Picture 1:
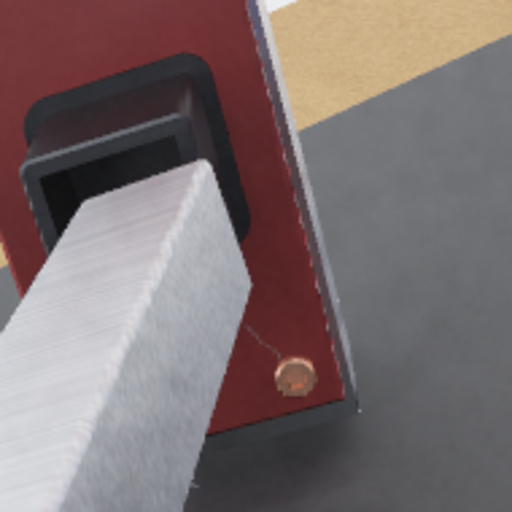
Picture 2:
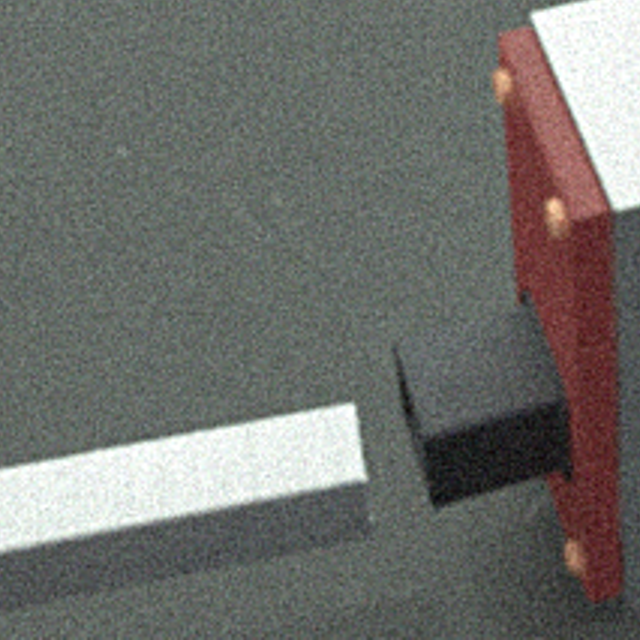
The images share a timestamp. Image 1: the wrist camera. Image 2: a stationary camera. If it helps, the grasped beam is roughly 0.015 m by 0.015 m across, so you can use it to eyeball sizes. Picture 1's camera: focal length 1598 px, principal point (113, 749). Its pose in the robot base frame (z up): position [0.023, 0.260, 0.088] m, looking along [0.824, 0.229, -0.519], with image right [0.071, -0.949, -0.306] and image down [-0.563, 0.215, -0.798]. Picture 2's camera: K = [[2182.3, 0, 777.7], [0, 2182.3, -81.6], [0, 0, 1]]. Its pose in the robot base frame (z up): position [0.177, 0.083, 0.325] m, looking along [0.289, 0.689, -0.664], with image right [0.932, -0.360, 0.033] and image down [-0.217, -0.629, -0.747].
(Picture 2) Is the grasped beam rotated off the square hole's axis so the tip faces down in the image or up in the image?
Down

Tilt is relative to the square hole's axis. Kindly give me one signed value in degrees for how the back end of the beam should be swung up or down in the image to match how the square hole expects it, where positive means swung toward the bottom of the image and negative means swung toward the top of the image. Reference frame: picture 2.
+5°

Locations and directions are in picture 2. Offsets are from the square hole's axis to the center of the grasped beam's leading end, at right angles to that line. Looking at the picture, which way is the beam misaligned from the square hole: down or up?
Down

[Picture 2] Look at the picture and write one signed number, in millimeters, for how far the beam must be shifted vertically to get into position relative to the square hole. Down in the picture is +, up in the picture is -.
-4 mm

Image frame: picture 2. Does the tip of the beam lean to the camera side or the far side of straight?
It leans to the camera side, by 4°.

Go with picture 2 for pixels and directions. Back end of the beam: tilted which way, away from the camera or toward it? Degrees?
Away from the camera, 4°

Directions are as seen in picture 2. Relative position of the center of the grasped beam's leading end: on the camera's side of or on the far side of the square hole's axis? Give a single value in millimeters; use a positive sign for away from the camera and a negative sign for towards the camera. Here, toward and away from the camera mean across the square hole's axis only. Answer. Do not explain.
-2

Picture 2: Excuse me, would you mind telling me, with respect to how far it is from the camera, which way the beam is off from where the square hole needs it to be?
Too near the camera
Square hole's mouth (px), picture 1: (127, 225)
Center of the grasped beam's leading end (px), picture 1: (166, 247)
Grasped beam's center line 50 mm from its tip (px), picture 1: (75, 448)
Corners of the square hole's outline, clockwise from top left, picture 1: (38, 177), (174, 134), (214, 273), (83, 311)
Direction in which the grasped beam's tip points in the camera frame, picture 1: [0.18, -0.58, 0.79]
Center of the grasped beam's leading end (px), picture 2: (363, 470)
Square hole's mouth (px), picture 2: (412, 425)
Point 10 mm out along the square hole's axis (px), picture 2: (348, 443)
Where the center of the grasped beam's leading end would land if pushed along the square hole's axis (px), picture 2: (420, 453)
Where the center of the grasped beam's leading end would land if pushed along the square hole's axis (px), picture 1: (169, 223)

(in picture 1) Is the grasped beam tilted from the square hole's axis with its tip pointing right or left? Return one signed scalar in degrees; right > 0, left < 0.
6

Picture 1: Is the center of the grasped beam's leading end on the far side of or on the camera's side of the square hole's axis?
Camera's side

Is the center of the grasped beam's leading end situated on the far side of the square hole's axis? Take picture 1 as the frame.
No
